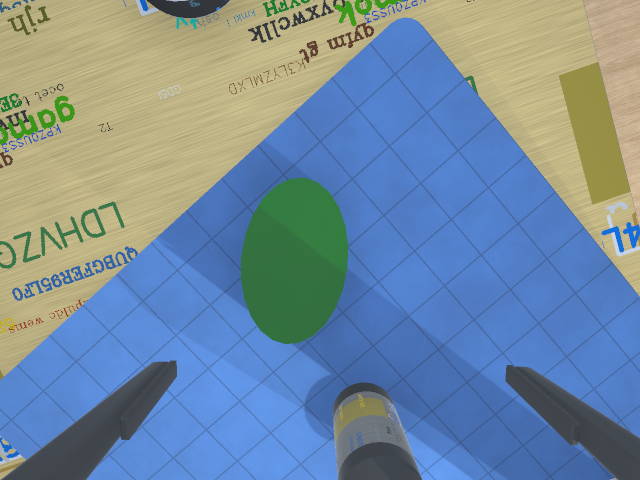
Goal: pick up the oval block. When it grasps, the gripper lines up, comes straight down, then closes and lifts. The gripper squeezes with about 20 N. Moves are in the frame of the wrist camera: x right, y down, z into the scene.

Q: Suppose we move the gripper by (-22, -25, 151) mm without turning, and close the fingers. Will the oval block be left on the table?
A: No.

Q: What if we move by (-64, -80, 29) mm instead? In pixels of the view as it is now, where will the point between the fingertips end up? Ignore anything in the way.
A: (175, 143)

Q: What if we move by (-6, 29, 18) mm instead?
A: (323, 434)

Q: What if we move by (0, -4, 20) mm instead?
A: (339, 342)

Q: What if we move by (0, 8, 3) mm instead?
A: (341, 389)
